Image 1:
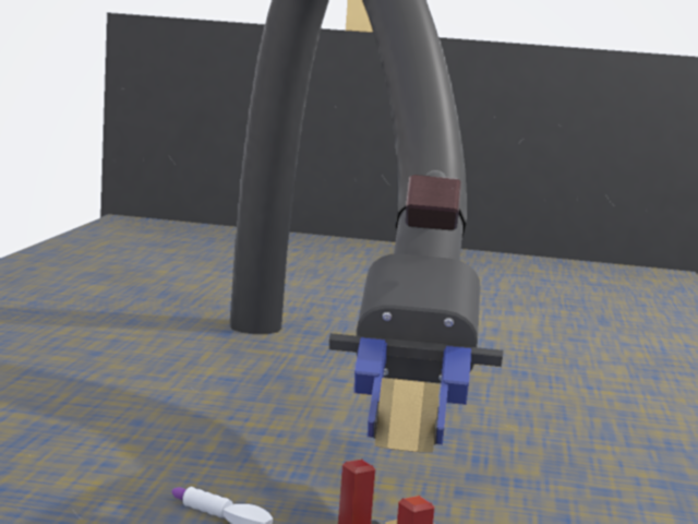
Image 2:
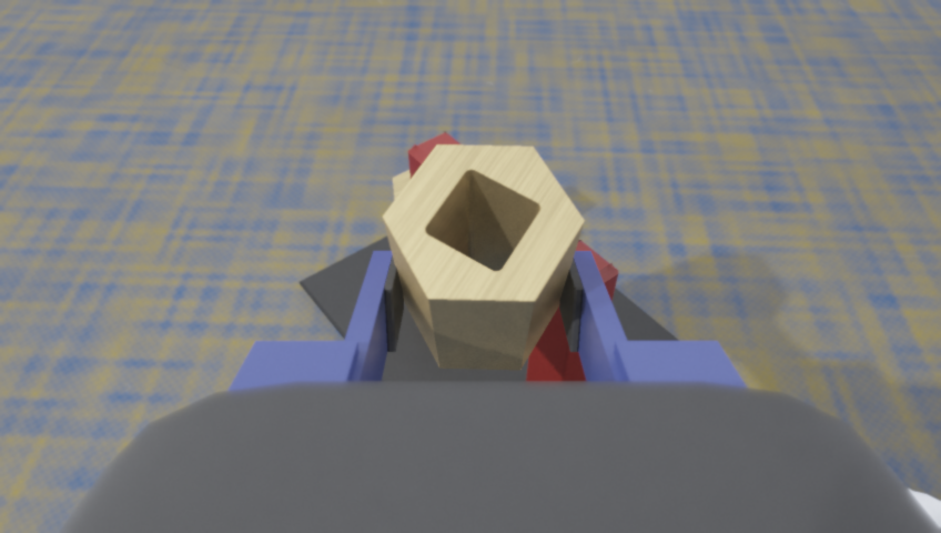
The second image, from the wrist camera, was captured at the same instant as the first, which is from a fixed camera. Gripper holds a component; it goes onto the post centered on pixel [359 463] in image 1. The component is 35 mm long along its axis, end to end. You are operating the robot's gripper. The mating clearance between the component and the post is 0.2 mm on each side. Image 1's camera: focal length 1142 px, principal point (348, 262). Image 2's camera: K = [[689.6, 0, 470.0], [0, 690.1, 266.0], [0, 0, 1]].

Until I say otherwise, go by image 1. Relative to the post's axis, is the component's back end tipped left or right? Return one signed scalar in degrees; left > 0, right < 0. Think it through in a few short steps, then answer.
Lower end at (403, 449)
30 mm back along its center line: (409, 390)
If it were straight, that would be at (408, 393)
The difference has a component of 1.2 px right
At about 1.97 px/mm, that's 1.2 / 1.97 = 0.6 mm
Its back end leans asin(0.6 / 30) = 1° that way, so its lower end points left
So: -1

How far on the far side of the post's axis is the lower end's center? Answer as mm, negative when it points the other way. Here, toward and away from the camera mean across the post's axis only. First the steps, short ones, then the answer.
Image 1: lower end at (403, 449), post at (359, 463)
Image 2: lower end at (481, 304), post at (579, 262)
Let g be the gap along the axis, d the offset away from image 1's camera, and s the offset to the right in image 1
s ≈ 21.7 mm
In image 1 it looks 8.8 mm out along the axis: 0.93 g + 0.36 d - 0.01 s = 8.8
In image 2 it looks -11.3 mm out along the axis: 0.69 g - 0.7 d - 0.2 s = -11.3
Solving: g = 4.2 mm, d = 14.1 mm
So: 14.1

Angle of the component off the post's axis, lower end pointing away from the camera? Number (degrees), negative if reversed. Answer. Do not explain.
-18

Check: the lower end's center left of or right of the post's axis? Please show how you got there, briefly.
Lower end at (403, 449), post at (359, 463)
Gap along the axis ≈ 4.1 mm
Pushed straight on, it lands at (403, 457)
Its miss has a component of 43.1 px right
Scale that way ≈ 1.99 px/mm
Offset = 43.1 / 1.99 = 21.7 mm
So: right

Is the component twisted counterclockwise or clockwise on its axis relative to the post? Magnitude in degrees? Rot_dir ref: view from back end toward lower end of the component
20° counterclockwise
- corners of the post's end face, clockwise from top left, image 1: (344, 461), (362, 458), (373, 465), (356, 468)
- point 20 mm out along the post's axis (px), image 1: (362, 425)
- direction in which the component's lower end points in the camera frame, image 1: [-0.11, 0.99, -0.11]
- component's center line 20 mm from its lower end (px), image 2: (482, 260)
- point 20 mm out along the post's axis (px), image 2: (591, 191)
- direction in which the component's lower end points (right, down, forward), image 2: [0.01, 0.42, 0.91]
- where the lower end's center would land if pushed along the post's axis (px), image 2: (481, 318)

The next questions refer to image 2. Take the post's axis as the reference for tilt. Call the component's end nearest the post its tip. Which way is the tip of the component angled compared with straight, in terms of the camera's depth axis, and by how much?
Away from the camera, 17°

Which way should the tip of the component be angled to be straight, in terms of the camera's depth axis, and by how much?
Toward the camera, 17°

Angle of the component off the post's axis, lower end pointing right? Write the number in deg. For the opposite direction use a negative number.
-2

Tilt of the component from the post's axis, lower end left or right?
left

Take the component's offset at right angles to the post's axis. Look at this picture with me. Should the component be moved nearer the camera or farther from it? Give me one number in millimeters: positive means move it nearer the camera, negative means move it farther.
-17.8 mm

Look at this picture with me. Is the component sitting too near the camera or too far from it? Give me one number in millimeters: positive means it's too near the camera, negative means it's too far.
+17.8 mm
